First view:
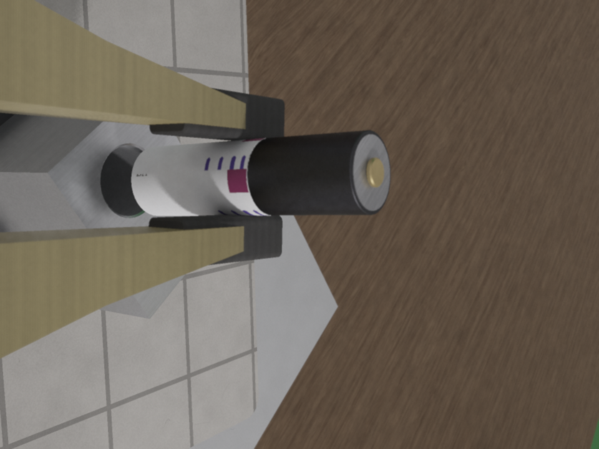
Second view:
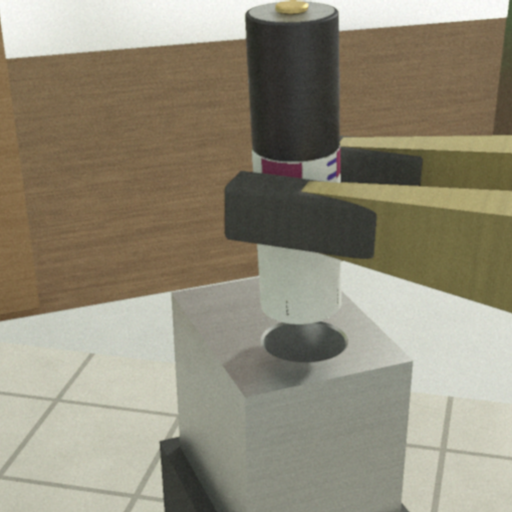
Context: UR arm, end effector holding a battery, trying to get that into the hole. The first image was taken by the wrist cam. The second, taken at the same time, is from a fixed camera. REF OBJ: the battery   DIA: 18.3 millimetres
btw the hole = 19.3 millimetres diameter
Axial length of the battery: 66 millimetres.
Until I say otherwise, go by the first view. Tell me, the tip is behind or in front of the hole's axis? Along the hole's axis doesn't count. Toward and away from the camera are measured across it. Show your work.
The first view: tip at [156, 181], hole at [130, 180]
The second view: tip at [301, 304], hole at [304, 340]
Let g be the gap along the axis, d the offset away from the first view's camera, and s the offset downward in the first view
s ≈ 0.0 mm
In the first view it looks 6.7 mm out along the axis: 0.66 g + 0.76 d = 6.7
In the second view it looks -0.9 mm across the axis (right is positive): -0.96 d + 0.27 s = -0.9
Solving: g = 9.1 mm, d = 0.9 mm
Final answer: behind

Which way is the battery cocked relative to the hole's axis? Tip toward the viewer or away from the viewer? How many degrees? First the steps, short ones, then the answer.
Tip at [156, 181]
50 mm back along its center line: [314, 174]
If it were straight, that would be at [310, 185]
The difference has a component of 3.9 px away from the viewer
At about 2.53 px/mm, that's 3.9 / 2.53 = 1.5 mm
Its back end leans asin(1.5 / 50) = 2° that way, so its tip points toward the viewer
Final answer: toward, 2 deg

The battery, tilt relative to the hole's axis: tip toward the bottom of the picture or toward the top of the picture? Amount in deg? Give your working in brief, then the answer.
Tip at [156, 181]
50 mm back along its center line: [314, 174]
If it were straight, that would be at [310, 185]
The difference has a component of 10.3 px toward the top of the picture
At about 4.43 px/mm, that's 10.3 / 4.43 = 2.3 mm
Its back end leans asin(2.3 / 50) = 3° that way, so its tip points toward the bottom of the picture
Final answer: down, 3 deg
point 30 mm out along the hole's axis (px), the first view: [211, 182]
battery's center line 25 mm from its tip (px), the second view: [297, 203]
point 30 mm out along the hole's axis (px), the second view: [306, 219]
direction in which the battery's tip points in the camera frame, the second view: [0.02, 0.84, 0.55]
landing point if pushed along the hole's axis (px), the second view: [300, 339]
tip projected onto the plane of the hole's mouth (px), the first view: [133, 180]

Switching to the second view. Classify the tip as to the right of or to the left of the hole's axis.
left

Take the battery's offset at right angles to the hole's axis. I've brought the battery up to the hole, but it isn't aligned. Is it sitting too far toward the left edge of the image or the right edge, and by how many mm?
The left edge, 0.9 mm
